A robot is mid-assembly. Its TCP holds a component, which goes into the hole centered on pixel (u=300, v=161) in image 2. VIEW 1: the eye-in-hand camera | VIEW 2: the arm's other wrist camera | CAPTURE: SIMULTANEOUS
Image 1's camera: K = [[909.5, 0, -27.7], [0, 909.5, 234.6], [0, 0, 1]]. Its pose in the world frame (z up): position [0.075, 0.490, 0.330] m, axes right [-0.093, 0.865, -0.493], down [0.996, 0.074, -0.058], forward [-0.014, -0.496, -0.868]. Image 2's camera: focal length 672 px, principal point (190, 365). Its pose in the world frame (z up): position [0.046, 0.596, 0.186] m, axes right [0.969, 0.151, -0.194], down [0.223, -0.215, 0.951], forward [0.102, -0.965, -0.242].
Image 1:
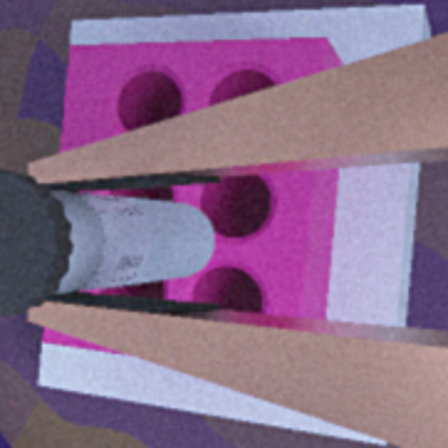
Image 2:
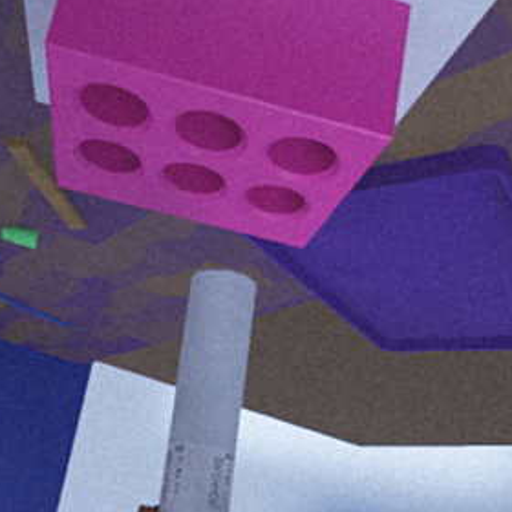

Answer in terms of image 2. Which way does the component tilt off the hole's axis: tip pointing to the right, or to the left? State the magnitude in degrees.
Left, 3 degrees

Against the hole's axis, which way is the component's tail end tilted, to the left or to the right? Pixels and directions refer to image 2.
Right

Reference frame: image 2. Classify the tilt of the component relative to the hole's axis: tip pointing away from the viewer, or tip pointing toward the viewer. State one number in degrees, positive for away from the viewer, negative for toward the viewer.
0

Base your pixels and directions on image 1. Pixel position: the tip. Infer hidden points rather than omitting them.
(178, 240)

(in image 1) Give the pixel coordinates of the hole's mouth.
(224, 301)

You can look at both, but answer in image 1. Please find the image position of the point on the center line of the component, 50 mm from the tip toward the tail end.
(100, 241)

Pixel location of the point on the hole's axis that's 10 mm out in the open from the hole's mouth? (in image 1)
(215, 301)

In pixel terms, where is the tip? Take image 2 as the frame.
(224, 279)

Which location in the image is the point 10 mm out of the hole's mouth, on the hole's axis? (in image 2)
(294, 192)

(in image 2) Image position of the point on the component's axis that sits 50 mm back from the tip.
(199, 462)

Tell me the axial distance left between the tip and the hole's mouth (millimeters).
40 mm

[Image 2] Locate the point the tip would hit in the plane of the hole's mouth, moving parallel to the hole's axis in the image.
(249, 152)

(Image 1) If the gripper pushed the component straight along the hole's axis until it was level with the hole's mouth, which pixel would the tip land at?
(221, 247)
